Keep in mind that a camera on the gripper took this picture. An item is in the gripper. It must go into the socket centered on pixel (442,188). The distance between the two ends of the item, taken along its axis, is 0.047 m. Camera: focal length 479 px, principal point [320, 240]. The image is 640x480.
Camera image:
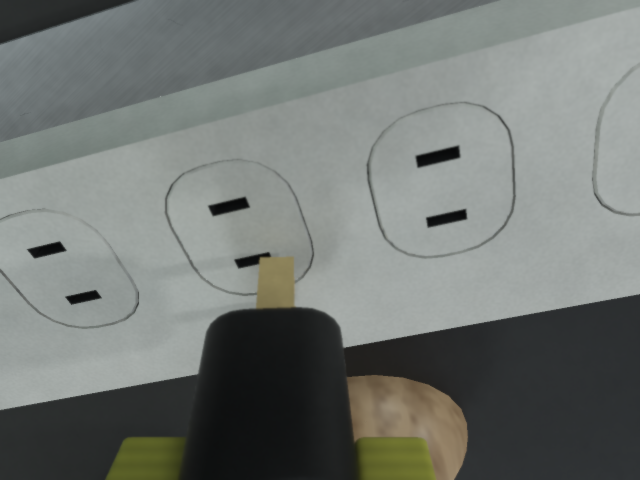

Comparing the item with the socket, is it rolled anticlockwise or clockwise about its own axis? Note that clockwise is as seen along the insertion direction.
clockwise

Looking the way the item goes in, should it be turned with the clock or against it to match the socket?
Against it

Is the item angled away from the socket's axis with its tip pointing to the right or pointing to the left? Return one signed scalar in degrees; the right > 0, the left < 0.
-3.0

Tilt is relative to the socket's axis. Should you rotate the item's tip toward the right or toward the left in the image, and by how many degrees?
Toward the right, 3.0°

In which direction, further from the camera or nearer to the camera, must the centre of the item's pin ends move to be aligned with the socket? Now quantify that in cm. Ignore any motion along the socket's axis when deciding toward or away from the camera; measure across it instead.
nearer, 1.68 cm

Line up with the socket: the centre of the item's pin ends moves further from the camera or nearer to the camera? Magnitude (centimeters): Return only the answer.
nearer, 1.68 cm

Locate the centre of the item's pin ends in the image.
[278, 284]

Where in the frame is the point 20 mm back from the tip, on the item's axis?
[276, 366]

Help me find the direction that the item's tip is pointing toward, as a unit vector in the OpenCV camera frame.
[-0.05, -0.59, 0.81]

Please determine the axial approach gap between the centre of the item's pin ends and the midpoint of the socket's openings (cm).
0.17 cm

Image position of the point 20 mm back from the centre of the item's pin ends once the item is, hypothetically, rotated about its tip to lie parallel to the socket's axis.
[270, 366]

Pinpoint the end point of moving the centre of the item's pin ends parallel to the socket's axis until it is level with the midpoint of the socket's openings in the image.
[279, 278]
